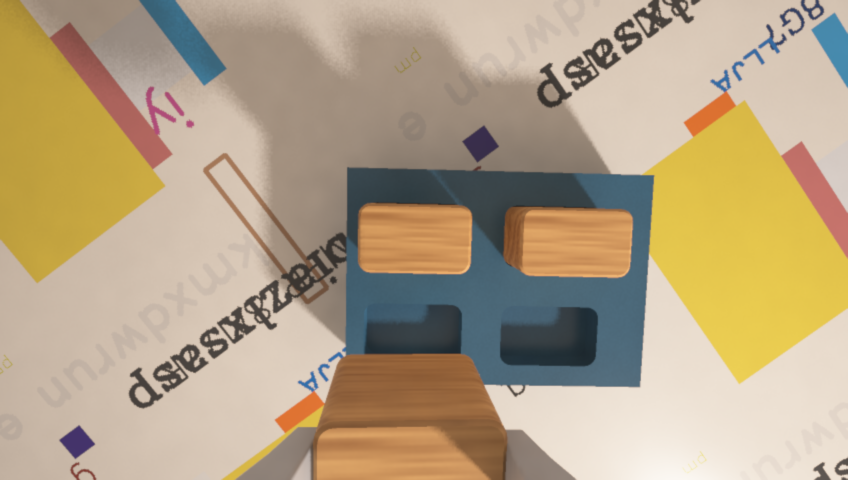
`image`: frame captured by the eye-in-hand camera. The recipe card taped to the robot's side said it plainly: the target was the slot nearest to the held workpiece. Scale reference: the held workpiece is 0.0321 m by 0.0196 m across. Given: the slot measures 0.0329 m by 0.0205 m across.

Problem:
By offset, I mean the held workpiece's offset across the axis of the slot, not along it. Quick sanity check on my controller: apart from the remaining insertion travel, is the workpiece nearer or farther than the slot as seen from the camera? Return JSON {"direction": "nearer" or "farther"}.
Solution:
{"direction": "farther"}
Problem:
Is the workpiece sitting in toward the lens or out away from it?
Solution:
out
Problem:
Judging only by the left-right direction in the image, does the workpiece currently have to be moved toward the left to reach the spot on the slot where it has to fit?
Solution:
No
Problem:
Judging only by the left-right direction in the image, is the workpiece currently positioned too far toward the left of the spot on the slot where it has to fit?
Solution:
Yes
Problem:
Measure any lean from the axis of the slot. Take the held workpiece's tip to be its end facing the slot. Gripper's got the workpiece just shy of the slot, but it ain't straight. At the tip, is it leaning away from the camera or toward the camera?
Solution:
Toward
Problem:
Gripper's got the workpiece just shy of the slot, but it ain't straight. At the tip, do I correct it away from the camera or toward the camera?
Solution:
Away
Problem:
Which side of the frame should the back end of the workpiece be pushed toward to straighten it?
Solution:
Left
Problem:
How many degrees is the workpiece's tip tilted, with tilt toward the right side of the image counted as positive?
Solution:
-3°
